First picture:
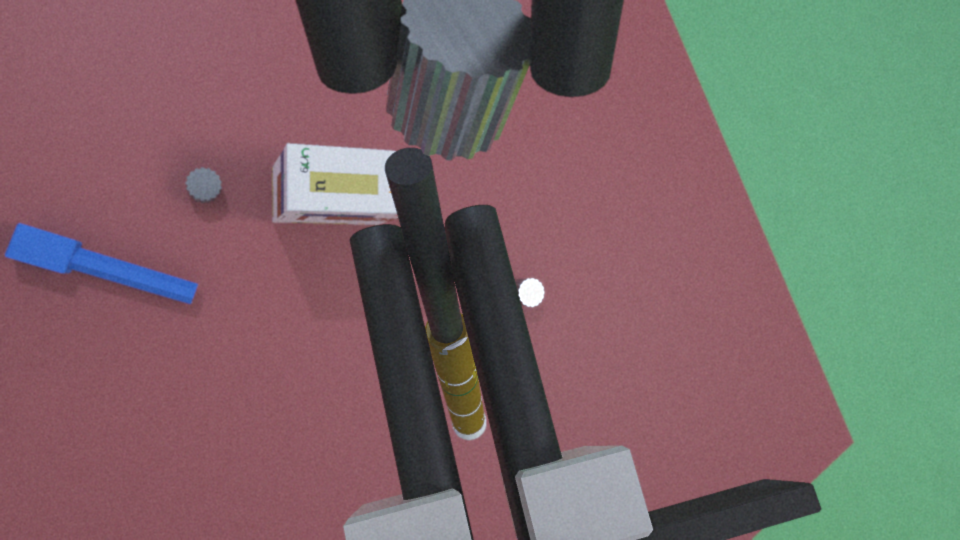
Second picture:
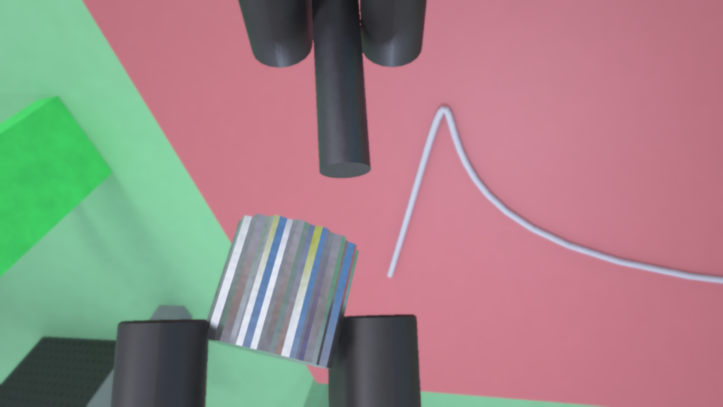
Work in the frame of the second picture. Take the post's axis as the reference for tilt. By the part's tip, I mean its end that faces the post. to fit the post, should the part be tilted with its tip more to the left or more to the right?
left
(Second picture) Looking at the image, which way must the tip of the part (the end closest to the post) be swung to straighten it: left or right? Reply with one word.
left
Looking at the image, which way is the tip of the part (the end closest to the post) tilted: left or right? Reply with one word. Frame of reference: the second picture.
right
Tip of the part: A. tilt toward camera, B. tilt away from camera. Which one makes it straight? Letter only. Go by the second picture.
A
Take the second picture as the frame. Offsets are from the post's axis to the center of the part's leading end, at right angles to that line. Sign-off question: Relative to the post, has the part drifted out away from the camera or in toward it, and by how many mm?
Out away from the camera, 0.8 mm
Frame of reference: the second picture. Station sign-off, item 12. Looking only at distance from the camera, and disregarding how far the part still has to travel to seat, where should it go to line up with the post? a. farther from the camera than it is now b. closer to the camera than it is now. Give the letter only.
b
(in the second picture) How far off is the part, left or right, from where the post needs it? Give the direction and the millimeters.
8.3 mm left
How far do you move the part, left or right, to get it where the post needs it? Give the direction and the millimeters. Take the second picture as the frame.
8.3 mm right
